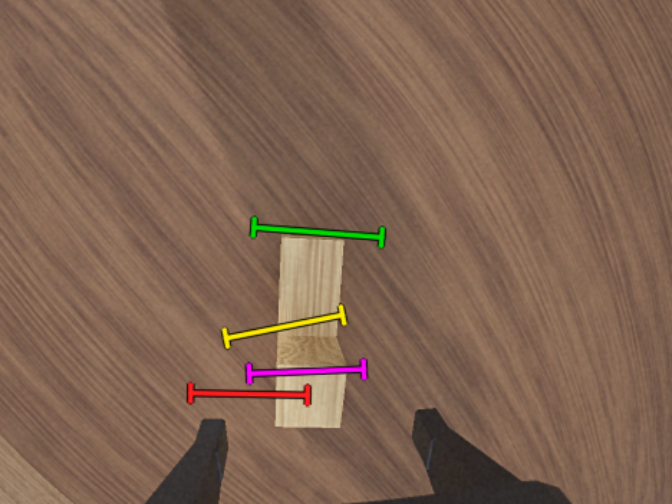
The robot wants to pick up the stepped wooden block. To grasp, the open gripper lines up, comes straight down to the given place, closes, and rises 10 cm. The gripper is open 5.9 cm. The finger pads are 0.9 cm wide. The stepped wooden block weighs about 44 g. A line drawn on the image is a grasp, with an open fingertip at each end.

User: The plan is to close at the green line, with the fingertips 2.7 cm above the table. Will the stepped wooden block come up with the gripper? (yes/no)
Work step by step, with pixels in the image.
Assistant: Open fingertips: [253, 227] and [381, 237]
Way in: clear.
Between the pads: nothing. They close 5.1 cm to the side of it.
Answer: no
